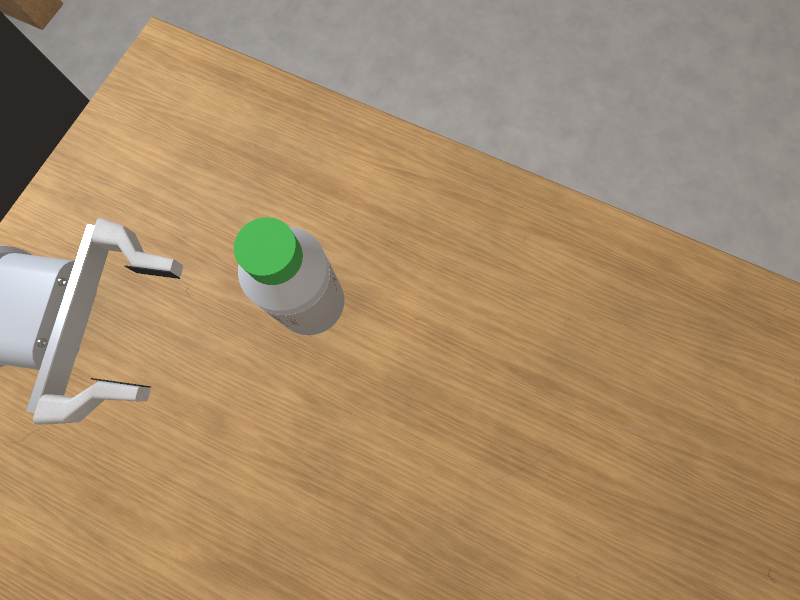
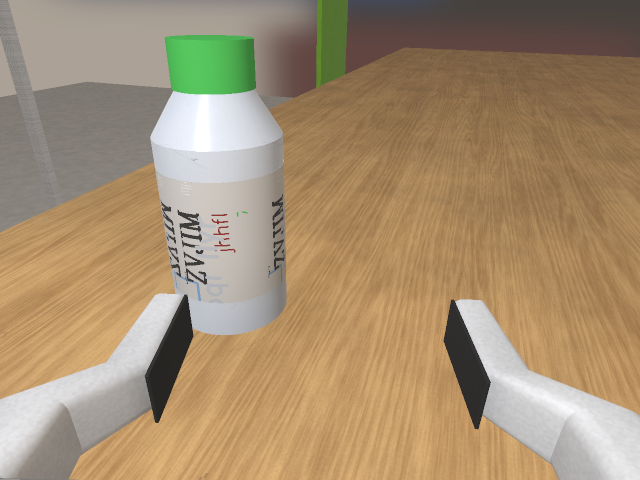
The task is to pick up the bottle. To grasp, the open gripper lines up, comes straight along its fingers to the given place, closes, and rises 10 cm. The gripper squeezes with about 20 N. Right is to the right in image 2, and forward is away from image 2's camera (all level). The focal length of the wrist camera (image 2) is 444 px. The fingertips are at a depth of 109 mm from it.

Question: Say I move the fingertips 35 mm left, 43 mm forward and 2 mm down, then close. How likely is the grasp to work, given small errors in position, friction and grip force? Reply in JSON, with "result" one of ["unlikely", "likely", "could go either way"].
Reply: {"result": "unlikely"}

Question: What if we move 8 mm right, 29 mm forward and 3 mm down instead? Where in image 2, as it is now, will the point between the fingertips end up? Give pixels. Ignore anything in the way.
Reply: [346, 266]
